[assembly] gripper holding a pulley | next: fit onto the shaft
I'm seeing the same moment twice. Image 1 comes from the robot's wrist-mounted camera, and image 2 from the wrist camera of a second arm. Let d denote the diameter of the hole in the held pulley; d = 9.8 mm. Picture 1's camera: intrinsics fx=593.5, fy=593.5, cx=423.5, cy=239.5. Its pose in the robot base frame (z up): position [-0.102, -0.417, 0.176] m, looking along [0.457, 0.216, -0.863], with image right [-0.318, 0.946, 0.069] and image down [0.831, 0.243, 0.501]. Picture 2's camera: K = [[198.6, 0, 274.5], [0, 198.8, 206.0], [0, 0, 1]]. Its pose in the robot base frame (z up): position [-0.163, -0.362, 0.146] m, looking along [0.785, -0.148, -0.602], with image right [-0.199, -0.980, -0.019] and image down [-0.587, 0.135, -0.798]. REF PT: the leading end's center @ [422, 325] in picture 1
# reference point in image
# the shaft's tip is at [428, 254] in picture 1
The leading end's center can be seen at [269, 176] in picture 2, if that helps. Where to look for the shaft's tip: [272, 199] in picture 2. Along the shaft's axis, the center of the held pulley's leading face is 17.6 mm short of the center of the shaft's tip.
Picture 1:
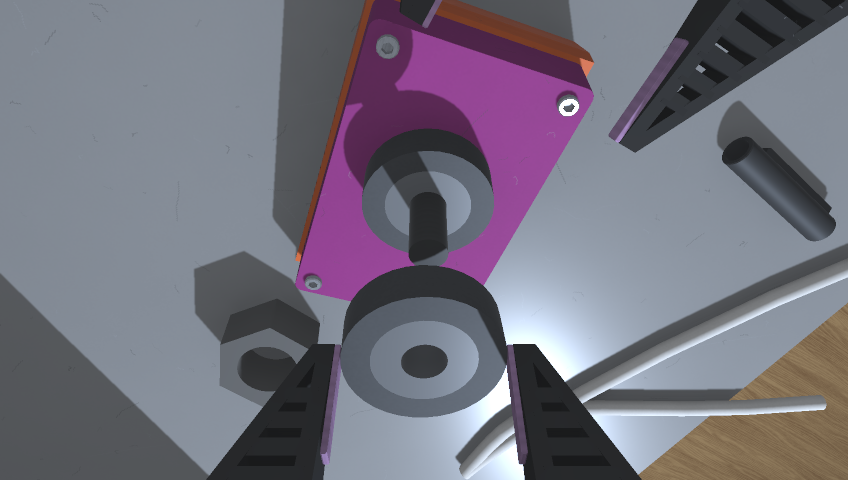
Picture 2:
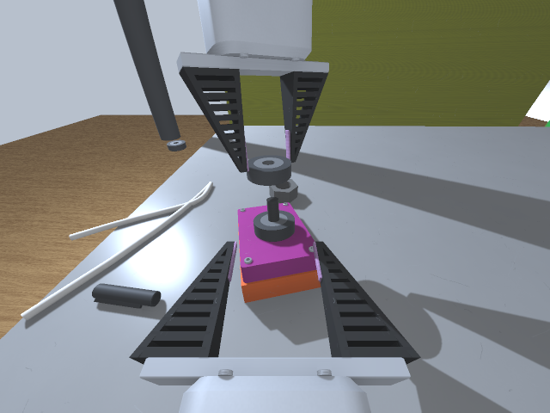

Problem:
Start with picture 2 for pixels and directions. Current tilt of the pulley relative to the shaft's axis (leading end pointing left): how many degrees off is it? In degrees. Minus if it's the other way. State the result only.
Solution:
2
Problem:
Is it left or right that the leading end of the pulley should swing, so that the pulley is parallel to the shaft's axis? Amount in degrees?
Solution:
right, 2 degrees
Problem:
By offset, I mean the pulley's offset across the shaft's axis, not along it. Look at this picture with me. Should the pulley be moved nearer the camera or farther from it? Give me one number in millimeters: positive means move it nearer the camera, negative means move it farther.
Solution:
+5 mm
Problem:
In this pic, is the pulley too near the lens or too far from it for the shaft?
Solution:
Too far
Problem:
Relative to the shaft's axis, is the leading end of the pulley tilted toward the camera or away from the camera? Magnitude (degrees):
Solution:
away, 8 degrees
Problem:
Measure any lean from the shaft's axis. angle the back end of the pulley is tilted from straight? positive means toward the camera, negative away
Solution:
+8°
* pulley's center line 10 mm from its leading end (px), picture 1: [424, 357]
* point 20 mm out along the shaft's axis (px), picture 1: [428, 317]
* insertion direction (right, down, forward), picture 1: [0.00, -0.67, 0.75]
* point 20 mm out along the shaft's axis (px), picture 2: [270, 175]
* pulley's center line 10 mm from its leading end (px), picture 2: [268, 164]
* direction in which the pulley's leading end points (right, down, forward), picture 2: [0.03, 0.84, 0.54]
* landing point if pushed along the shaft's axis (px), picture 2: [270, 196]
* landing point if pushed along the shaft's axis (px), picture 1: [422, 270]
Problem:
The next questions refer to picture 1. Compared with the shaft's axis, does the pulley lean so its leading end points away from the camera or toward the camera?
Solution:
away
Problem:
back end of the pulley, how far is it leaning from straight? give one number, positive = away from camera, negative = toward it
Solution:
-8°
